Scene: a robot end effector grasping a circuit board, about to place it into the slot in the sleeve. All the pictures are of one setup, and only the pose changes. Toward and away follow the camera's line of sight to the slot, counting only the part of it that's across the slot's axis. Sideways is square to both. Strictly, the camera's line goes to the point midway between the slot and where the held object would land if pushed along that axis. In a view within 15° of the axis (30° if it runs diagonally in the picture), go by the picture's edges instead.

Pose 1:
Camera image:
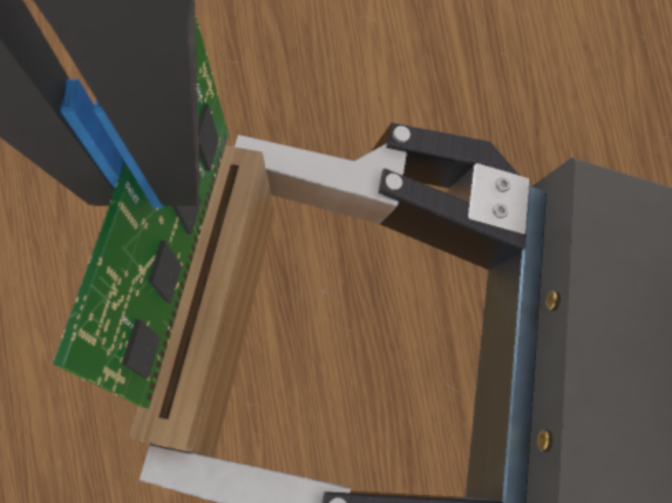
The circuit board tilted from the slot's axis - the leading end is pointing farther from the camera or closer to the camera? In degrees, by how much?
0°
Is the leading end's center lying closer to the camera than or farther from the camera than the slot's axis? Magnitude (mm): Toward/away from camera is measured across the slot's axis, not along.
Closer, 0.1 mm
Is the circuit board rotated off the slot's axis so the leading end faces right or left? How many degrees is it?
0°
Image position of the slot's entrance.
(202, 281)
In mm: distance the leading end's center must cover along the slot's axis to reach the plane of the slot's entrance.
16.1 mm

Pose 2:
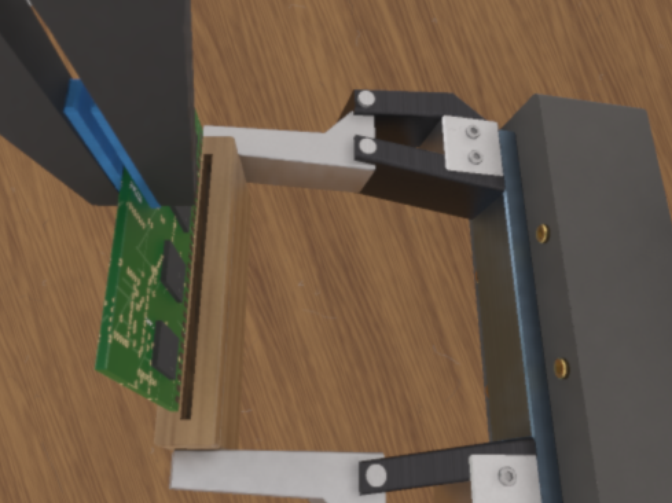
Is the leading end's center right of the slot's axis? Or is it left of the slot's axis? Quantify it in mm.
0.0 mm
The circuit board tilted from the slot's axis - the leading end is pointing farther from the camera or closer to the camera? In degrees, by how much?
0°
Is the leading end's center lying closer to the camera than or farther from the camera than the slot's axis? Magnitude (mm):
0.0 mm
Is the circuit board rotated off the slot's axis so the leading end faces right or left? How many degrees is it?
0°
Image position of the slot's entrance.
(197, 275)
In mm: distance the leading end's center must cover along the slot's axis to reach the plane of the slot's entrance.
11.1 mm

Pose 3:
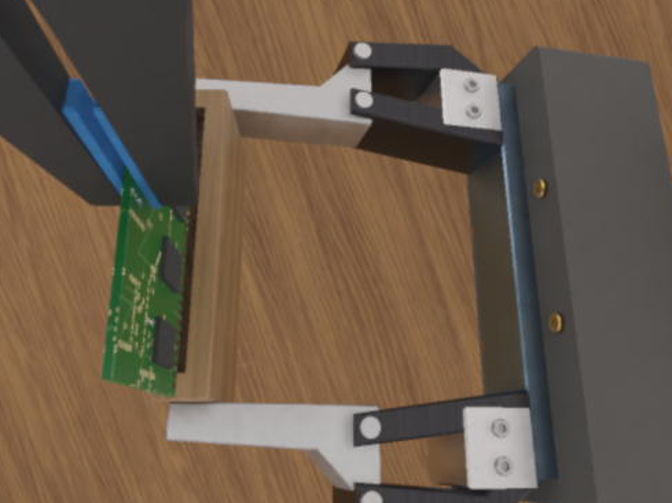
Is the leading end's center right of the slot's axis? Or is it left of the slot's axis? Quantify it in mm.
Left, 0.2 mm
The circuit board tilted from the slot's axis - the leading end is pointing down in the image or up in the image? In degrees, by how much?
Up, 1°
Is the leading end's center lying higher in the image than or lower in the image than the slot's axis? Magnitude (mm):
Lower, 5.3 mm
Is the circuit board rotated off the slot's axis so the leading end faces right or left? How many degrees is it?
Left, 2°
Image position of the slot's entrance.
(191, 230)
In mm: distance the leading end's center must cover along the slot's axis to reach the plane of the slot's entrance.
6.0 mm

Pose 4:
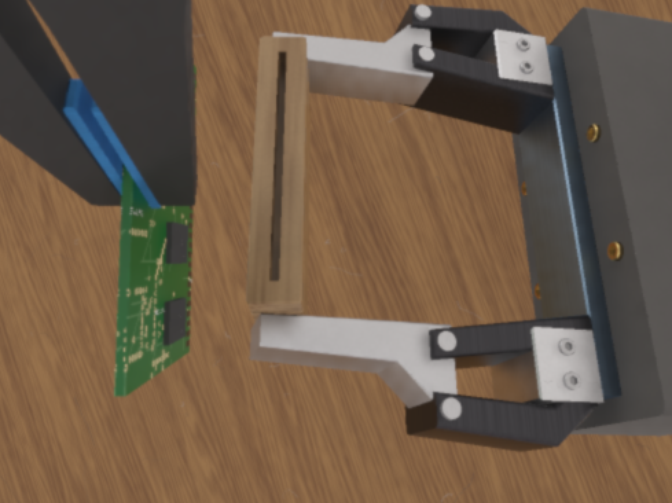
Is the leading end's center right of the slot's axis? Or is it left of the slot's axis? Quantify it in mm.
Left, 22.2 mm
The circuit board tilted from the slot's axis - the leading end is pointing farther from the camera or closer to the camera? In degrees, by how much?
Farther, 18°
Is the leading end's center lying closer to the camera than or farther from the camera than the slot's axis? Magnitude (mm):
Closer, 11.4 mm
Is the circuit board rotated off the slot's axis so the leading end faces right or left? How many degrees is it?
Right, 5°
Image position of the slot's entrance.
(278, 157)
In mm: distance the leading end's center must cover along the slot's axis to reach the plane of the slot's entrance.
11.6 mm

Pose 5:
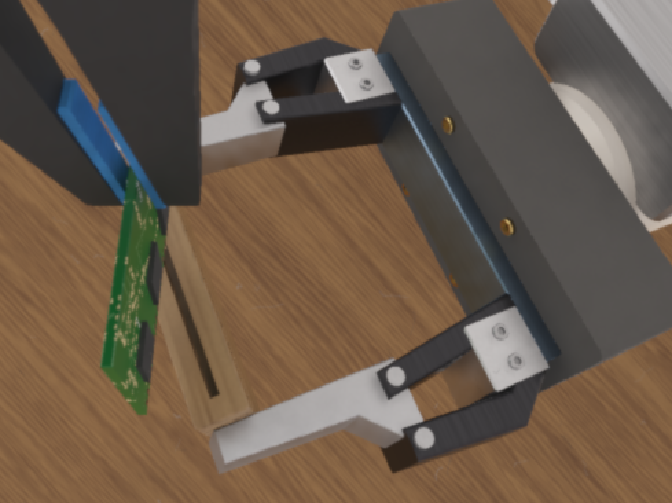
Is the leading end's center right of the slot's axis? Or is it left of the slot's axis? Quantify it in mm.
Right, 1.5 mm
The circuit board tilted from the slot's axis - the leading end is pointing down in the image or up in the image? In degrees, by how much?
Down, 1°
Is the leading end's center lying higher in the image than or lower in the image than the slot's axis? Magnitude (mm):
Lower, 3.3 mm
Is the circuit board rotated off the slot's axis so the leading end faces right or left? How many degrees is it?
Left, 8°
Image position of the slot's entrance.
(170, 271)
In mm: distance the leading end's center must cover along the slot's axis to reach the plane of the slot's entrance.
16.4 mm

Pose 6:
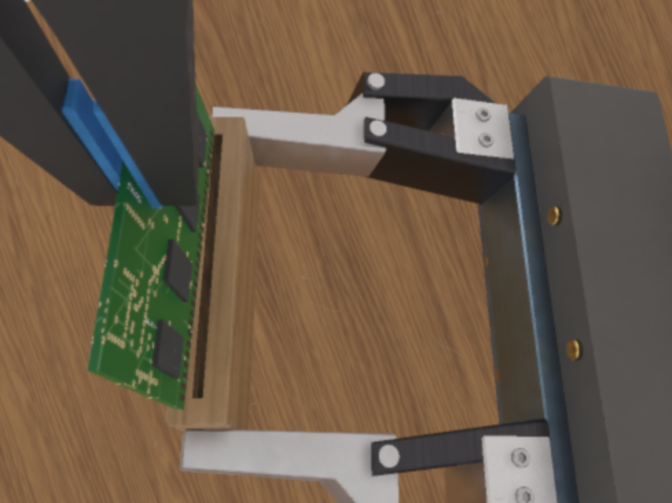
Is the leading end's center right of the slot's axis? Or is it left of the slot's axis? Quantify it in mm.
Left, 2.5 mm
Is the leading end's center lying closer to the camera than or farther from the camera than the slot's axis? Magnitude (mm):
Closer, 2.5 mm
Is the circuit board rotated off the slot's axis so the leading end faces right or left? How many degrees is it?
Right, 2°
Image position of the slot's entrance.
(208, 255)
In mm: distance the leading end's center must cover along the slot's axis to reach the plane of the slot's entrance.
8.0 mm

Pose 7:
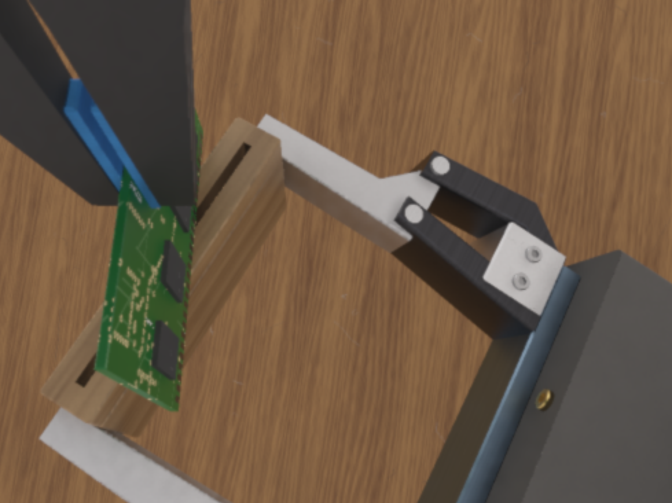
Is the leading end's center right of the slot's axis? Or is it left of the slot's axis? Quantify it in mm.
Right, 2.8 mm
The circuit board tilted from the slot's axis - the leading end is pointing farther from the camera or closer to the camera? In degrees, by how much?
Closer, 1°
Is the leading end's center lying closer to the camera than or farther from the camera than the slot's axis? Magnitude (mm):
Closer, 3.5 mm
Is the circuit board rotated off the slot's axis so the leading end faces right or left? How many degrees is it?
Right, 1°
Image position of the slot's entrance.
(170, 255)
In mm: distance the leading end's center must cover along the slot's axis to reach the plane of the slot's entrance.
1.3 mm
